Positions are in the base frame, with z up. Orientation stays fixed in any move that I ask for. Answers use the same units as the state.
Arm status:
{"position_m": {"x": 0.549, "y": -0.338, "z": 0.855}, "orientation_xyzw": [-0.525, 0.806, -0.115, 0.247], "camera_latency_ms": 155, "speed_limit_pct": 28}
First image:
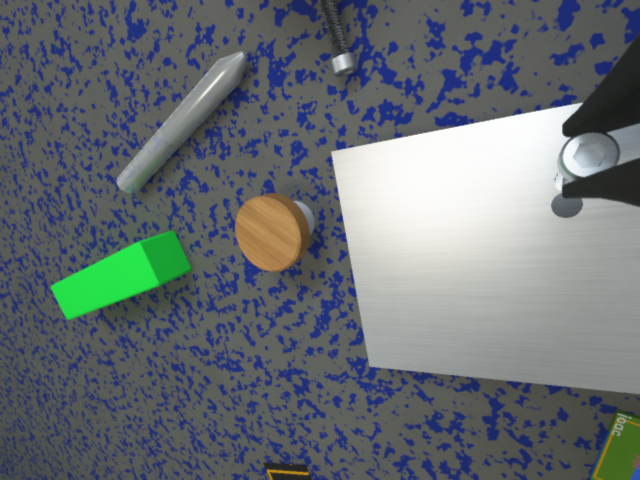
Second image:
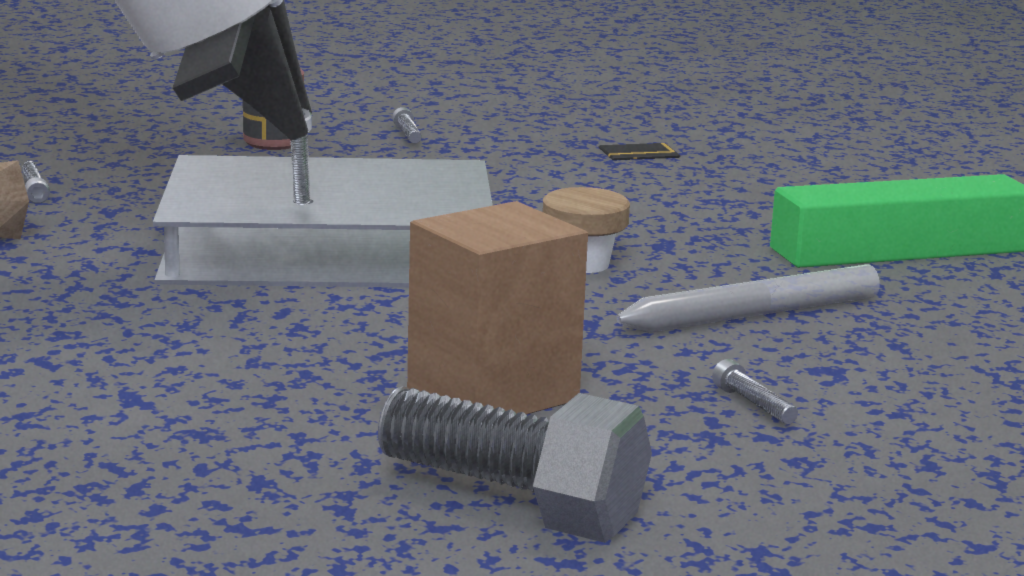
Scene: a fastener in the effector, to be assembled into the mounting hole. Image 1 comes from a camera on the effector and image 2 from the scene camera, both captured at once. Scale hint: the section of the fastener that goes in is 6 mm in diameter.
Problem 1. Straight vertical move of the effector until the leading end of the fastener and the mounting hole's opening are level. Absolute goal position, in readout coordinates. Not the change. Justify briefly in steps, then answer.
Now at {"x": 0.549, "y": -0.338, "z": 0.855}
Move by {"x": 0.000, "y": 0.000, "z": -0.002}
x: 0.549 + 0.000 = 0.549
y: -0.338 + 0.000 = -0.338
z: 0.855 - 0.002 = 0.853
Final answer: {"x": 0.549, "y": -0.338, "z": 0.853}

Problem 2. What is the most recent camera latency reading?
155 ms

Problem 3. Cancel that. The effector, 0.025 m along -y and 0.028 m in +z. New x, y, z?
{"x": 0.549, "y": -0.363, "z": 0.883}
